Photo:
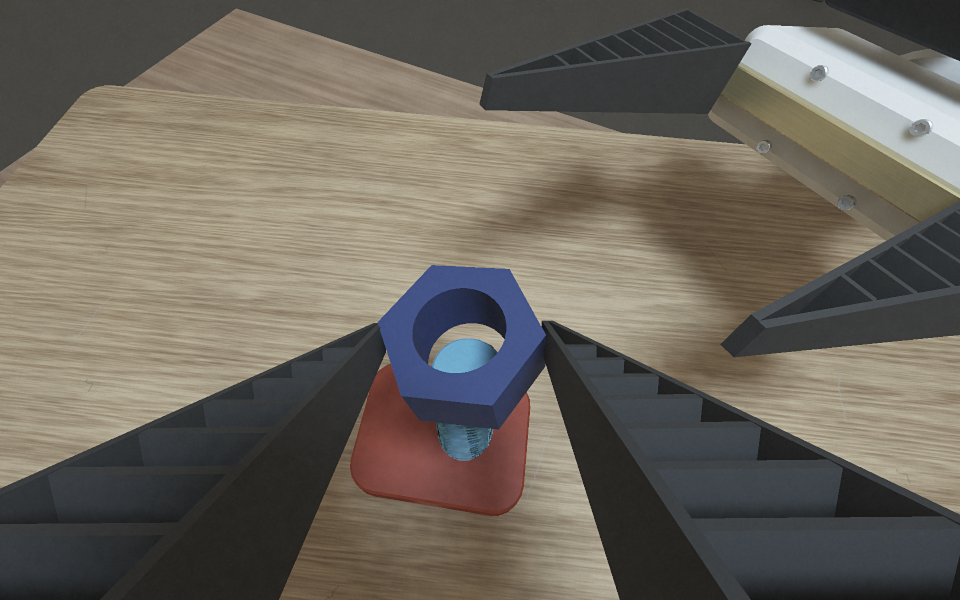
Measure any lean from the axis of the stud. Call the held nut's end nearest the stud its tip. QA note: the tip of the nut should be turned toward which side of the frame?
Left
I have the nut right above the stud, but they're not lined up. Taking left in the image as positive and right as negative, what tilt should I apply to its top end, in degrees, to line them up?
-9°
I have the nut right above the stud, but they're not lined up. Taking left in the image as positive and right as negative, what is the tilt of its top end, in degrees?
9°
